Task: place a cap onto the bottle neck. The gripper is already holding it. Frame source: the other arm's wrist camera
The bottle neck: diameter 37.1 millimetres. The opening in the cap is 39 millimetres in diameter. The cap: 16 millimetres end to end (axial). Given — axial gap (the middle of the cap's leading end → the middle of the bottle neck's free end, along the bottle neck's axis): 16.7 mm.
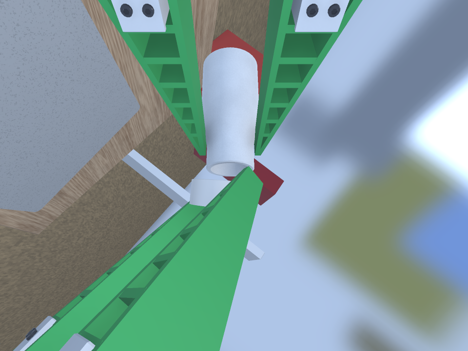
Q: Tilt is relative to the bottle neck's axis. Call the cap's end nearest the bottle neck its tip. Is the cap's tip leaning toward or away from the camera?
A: It's leaning toward the camera.

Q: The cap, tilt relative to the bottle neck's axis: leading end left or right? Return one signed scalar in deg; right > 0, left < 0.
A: +4.5

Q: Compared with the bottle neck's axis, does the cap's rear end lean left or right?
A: left

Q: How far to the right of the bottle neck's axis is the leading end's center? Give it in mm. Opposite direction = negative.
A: -3.4

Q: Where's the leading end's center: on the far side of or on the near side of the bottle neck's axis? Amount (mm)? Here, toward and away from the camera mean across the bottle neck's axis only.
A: Can't tell exactly from this view: somewhere between 33.0 mm to the near side and 22.0 mm to the near side. A closer look or another angle would help.
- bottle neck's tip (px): (230, 169)
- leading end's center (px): (225, 182)
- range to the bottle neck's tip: 18.8 cm
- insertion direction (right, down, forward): [0.00, -0.95, 0.30]
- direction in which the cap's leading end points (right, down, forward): [0.08, -0.99, 0.08]
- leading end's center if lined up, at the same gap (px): (230, 190)
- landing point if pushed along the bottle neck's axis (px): (225, 158)
